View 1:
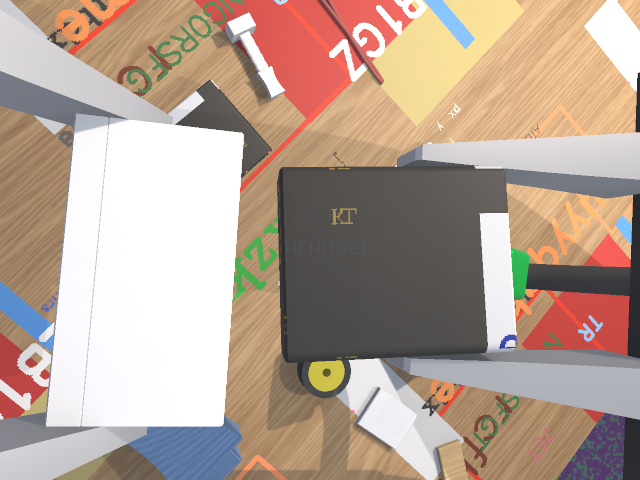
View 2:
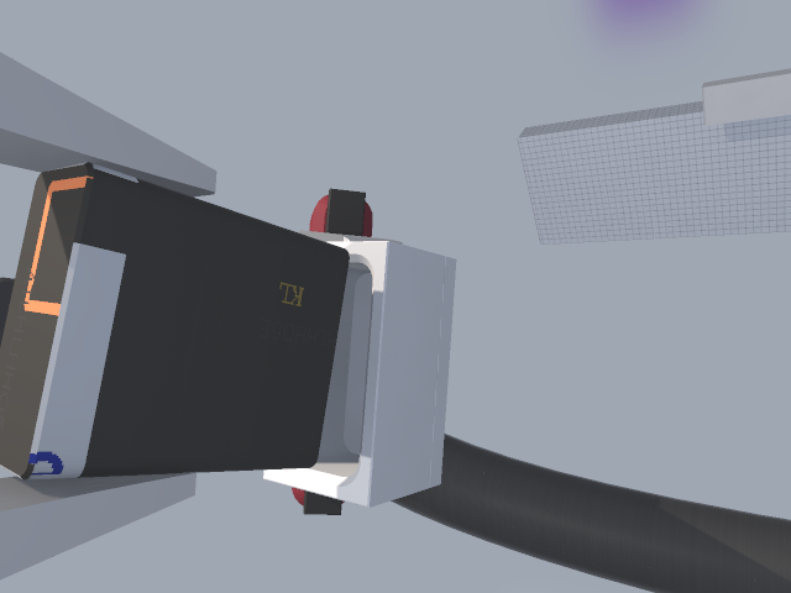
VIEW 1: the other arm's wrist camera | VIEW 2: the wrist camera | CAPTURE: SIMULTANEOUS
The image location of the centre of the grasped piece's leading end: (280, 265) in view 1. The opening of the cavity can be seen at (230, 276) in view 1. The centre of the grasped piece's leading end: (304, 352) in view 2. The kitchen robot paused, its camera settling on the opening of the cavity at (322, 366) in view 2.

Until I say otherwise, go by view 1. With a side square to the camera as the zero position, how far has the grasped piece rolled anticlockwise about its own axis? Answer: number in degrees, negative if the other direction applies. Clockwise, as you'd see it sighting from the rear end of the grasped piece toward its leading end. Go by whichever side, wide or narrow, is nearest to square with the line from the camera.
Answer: -3
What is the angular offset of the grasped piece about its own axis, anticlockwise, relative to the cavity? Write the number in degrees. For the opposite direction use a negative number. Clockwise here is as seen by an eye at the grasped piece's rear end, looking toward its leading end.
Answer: -2
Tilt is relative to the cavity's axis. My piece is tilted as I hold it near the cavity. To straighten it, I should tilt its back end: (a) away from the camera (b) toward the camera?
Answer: a
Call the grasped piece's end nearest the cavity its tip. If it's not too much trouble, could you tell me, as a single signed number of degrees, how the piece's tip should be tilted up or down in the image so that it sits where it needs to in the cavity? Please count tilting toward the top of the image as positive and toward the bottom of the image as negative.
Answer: +5°
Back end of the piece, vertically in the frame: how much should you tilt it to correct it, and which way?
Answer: 5°, down
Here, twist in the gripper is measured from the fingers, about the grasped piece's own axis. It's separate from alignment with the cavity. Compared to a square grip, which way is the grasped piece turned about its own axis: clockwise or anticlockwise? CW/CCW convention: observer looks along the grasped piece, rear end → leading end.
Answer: clockwise
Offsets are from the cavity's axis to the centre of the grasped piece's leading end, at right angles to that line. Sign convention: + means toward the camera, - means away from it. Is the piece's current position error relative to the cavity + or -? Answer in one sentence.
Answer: The error is -.
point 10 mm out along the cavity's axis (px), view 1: (269, 278)
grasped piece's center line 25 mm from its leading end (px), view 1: (371, 262)
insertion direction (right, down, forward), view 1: [-0.97, -0.07, -0.21]
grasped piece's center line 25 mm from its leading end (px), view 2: (214, 339)
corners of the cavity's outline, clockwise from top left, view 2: (294, 261), (369, 261), (352, 481), (277, 463)
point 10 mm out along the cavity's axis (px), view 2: (295, 366)
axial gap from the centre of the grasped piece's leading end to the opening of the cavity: 13.4 mm
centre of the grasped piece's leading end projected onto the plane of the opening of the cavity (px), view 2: (340, 353)
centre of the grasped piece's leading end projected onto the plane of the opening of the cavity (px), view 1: (230, 261)
